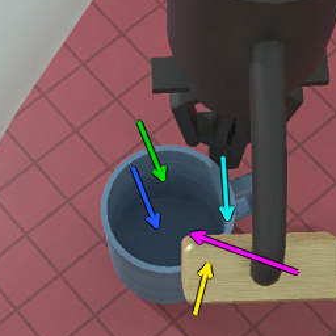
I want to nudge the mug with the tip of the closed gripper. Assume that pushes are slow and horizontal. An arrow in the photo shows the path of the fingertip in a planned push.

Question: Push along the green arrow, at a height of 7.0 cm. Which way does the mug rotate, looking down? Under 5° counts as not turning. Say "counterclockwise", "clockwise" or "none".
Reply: none
